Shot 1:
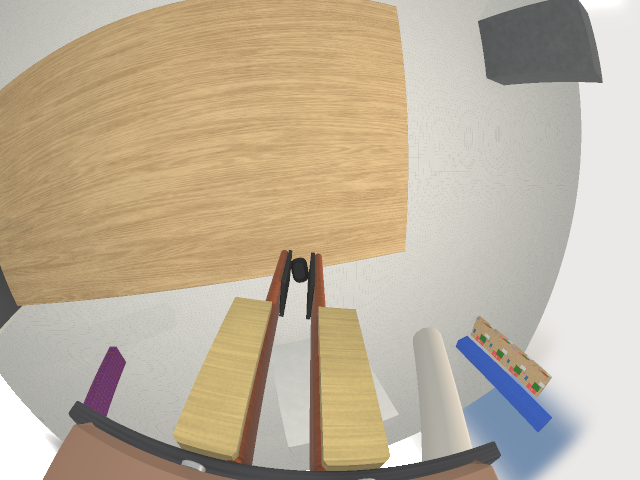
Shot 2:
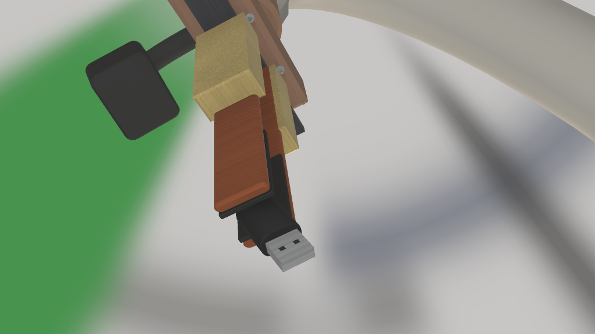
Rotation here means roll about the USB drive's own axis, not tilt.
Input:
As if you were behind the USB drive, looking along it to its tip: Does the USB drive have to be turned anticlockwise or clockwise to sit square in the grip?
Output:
clockwise
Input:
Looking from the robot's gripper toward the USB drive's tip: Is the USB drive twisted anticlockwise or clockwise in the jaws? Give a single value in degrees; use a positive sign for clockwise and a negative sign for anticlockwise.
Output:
-18
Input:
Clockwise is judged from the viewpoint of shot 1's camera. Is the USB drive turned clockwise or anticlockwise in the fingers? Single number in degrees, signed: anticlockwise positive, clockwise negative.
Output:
18
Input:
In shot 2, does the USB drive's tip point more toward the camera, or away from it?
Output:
toward
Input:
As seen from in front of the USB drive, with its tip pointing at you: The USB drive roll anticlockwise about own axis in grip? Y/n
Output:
no
